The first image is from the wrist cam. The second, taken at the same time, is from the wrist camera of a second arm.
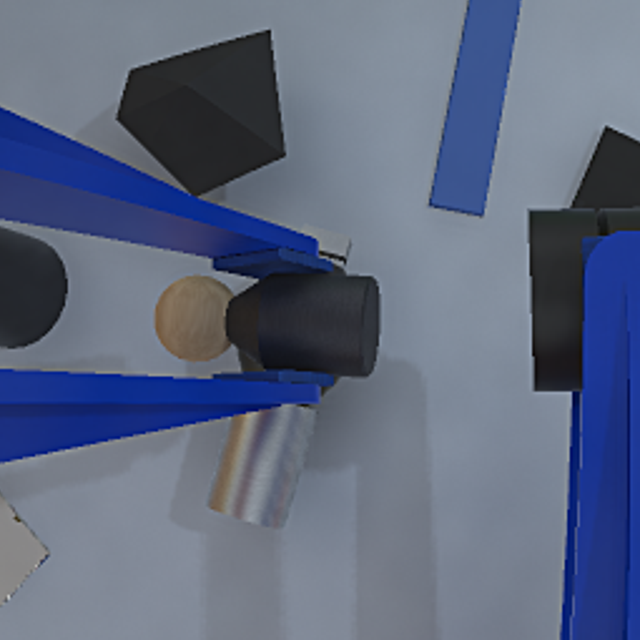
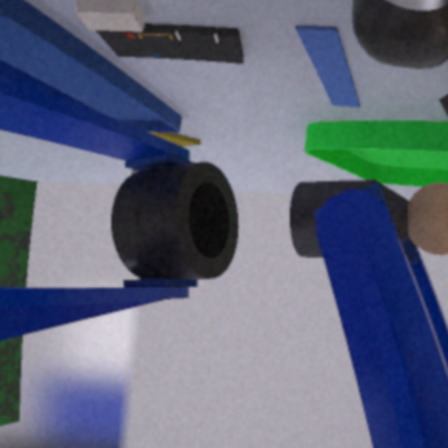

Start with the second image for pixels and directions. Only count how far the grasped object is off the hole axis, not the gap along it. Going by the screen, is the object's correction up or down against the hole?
The correction is up on the screen.
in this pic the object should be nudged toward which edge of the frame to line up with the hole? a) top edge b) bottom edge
a
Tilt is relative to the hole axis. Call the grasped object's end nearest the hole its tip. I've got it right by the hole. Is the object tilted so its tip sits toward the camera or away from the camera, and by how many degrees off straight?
Tip toward the camera, 5°
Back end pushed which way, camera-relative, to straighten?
Toward the camera.
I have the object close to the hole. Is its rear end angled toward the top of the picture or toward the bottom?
Bottom
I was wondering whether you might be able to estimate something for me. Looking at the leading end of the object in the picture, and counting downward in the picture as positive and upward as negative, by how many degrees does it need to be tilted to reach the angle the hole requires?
+2°
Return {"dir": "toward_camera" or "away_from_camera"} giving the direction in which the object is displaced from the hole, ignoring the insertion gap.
{"dir": "toward_camera"}
